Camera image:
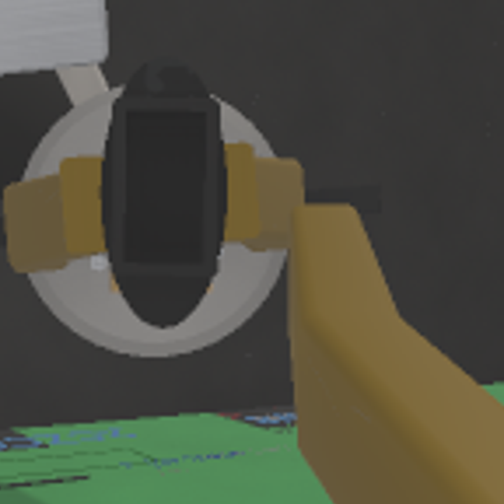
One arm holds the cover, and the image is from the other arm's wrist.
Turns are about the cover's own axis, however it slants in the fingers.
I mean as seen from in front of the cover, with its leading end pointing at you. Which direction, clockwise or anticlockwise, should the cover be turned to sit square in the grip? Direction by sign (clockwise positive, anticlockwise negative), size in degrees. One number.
-6
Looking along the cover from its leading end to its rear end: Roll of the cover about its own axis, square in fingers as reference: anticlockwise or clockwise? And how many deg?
6 degrees clockwise
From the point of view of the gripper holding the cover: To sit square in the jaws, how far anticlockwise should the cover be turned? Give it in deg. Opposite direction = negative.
-6
